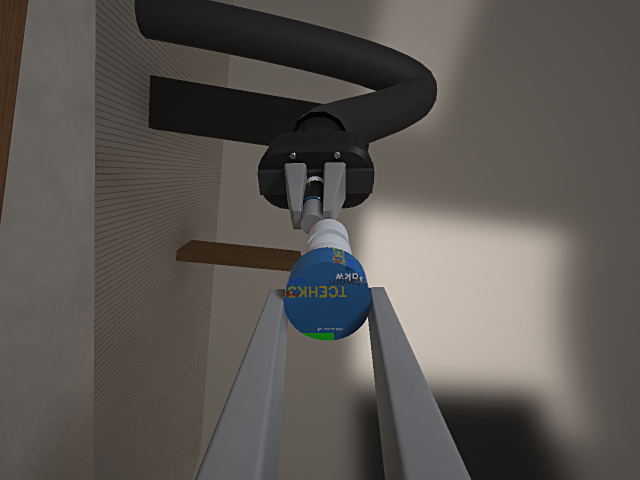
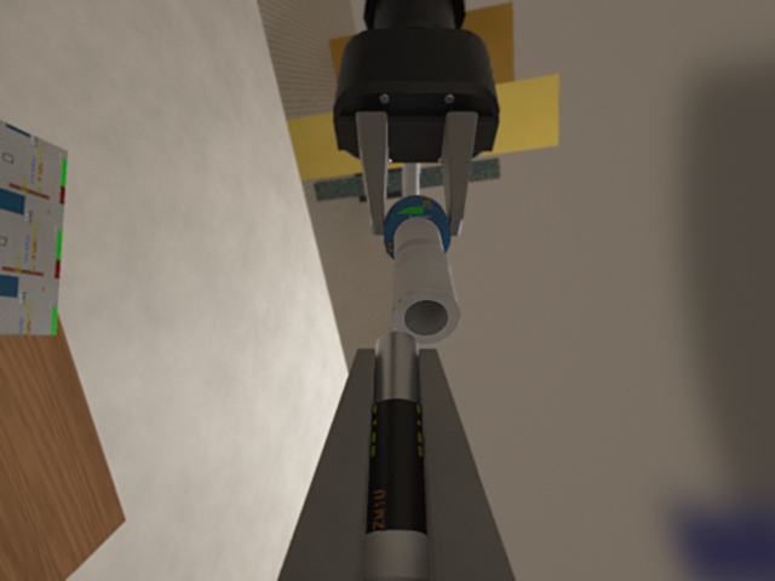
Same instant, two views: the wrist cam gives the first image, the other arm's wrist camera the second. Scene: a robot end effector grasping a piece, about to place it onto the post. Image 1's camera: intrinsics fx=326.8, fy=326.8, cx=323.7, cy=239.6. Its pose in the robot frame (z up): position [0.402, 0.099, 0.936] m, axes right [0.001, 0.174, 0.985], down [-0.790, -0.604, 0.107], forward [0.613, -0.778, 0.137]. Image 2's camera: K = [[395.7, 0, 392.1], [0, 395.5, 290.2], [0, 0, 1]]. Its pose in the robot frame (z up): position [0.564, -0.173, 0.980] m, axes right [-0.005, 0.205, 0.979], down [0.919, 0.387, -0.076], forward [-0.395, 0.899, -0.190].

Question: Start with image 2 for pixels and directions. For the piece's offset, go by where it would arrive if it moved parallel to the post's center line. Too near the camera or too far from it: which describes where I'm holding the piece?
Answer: Too near the camera.
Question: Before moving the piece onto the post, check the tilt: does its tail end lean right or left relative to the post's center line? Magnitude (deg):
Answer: Left, 1 deg
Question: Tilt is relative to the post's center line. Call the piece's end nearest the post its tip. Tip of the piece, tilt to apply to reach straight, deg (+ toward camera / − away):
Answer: -12°
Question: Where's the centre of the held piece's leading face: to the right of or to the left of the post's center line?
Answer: Right
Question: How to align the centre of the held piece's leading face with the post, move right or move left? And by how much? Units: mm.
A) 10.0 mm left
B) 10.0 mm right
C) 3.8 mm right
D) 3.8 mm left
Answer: A
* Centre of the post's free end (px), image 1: (311,225)
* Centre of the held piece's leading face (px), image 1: (328,237)
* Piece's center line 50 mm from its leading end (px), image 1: (327,271)
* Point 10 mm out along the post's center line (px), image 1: (311,232)
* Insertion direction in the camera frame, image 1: [0.01, -0.49, 0.87]
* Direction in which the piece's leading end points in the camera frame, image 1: [0.02, -0.31, 0.95]
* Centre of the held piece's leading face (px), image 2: (426,318)
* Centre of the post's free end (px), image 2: (396,344)
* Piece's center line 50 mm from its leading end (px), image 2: (418,250)
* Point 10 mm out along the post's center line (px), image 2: (396,321)
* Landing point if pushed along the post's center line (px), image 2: (427,335)
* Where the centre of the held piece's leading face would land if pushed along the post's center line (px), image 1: (328,232)
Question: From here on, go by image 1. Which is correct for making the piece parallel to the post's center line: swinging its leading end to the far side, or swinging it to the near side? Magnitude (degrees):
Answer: Near side, 12 deg
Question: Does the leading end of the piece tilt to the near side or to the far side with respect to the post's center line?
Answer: Far side
